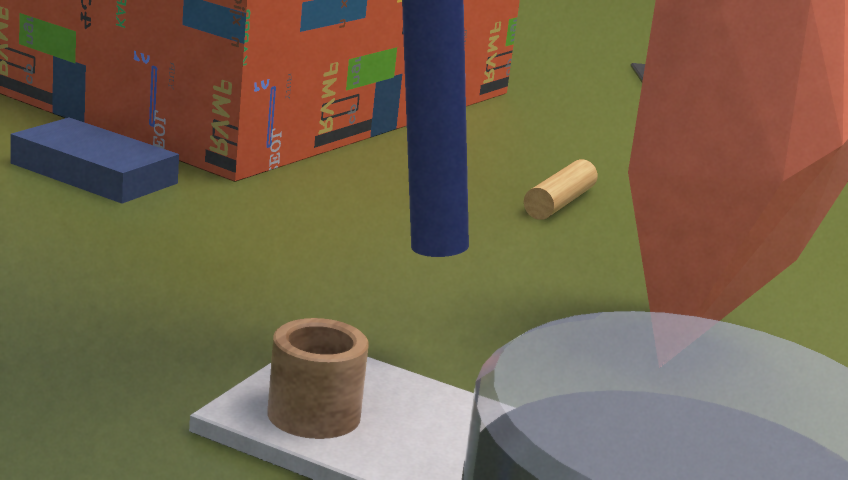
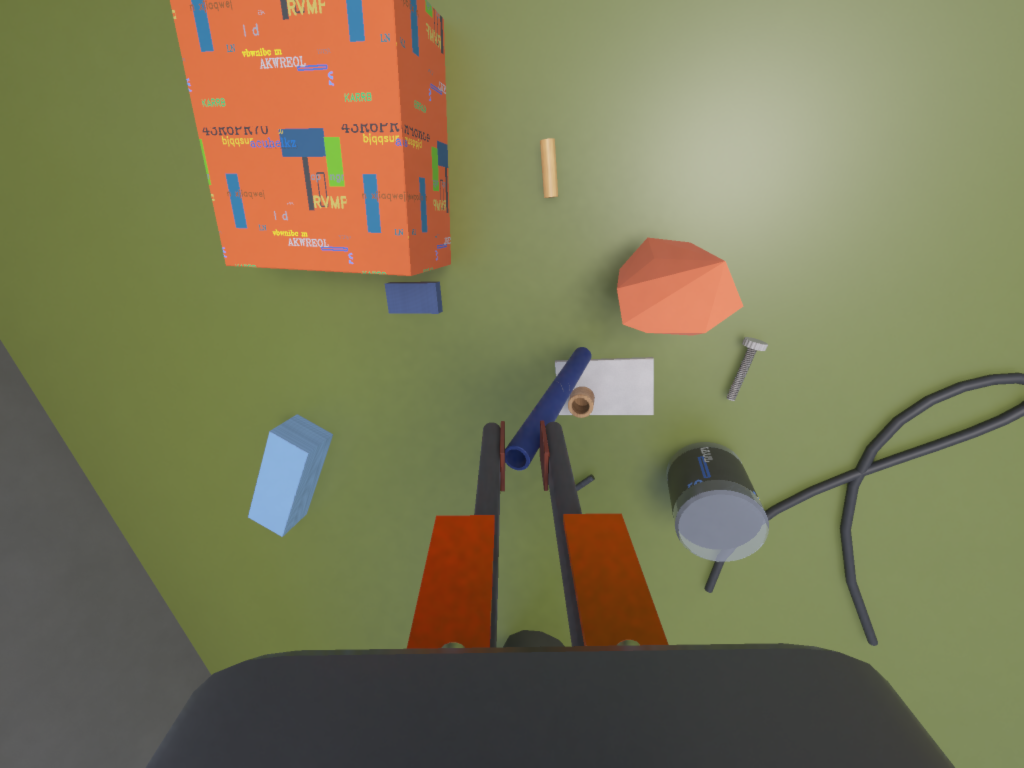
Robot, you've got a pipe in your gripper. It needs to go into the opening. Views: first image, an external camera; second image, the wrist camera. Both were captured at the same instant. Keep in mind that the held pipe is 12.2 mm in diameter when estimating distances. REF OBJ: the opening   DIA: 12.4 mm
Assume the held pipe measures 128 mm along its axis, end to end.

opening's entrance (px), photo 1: (321, 338)
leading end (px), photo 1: (440, 246)
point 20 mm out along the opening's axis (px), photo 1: (330, 241)
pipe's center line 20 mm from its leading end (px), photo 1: (437, 155)
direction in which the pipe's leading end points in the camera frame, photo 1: [0.03, 0.93, 0.36]
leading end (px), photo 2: (582, 355)
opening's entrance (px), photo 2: (580, 406)
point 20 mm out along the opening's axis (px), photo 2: (577, 418)
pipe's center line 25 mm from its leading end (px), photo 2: (573, 369)
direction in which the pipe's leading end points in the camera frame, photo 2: [0.35, -0.39, 0.85]
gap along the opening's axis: 8 mm
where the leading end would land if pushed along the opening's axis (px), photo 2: (583, 352)
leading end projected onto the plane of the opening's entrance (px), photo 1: (436, 278)
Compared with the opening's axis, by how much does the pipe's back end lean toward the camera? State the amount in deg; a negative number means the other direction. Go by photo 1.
-1
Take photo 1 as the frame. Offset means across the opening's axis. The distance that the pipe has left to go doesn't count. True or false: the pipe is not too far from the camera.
False
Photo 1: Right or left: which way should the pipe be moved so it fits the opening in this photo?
left
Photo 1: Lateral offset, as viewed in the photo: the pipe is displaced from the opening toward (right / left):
Right
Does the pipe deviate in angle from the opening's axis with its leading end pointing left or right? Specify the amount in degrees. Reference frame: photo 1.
8° right
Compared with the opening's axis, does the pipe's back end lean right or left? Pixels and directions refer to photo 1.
left
